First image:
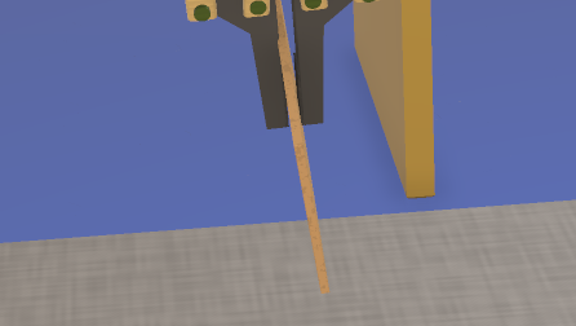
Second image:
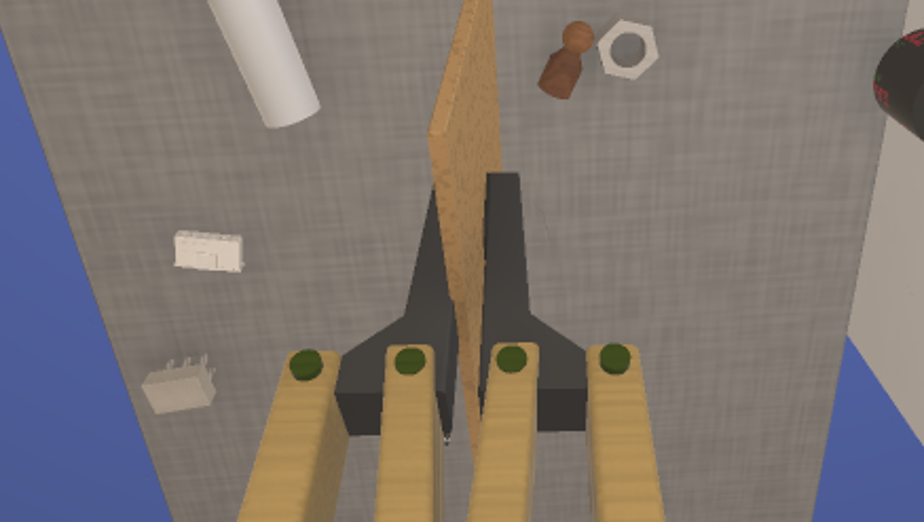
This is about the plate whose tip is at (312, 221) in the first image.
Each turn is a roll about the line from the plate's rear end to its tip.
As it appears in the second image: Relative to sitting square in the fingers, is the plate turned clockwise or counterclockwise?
clockwise
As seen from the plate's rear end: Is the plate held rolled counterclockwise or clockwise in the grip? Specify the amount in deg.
clockwise, 4°
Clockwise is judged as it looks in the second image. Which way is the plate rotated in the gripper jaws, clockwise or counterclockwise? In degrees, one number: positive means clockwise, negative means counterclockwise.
+4
